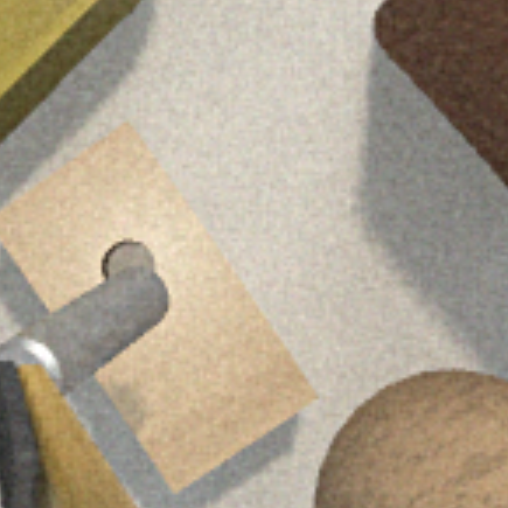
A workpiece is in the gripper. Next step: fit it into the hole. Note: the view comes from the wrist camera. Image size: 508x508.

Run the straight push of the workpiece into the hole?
Not yet. Tilt the workpiece's back end 18° right and 12° up in the image, pivoting on its leading end. Shift the workpiece 3 mm left and 4 mm up in the image. Then guide it straight in.
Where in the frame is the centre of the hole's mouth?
(128, 267)
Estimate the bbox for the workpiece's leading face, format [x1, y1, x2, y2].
[116, 271, 165, 321]
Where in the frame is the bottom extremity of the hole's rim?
(128, 294)
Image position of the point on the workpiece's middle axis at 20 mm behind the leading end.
(88, 332)
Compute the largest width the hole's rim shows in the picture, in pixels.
55
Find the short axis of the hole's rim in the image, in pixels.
54
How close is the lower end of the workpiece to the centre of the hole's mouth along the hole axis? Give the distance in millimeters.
Can't tell exactly from nearly end-on: about 23 to 44 mm. A side view would settle it.
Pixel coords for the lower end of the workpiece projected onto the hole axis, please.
(121, 267)
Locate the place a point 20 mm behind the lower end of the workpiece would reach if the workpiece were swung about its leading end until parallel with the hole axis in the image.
(138, 299)
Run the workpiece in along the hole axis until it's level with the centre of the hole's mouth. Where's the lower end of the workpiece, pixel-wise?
(144, 291)
